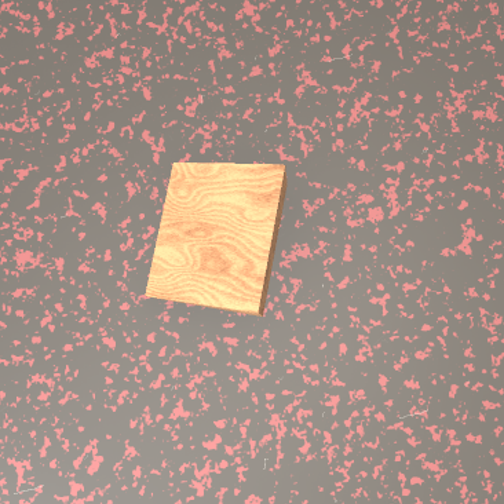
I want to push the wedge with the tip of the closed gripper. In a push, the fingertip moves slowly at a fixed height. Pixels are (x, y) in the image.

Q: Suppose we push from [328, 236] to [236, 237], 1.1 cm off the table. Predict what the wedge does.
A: It slides along with almost no turn.
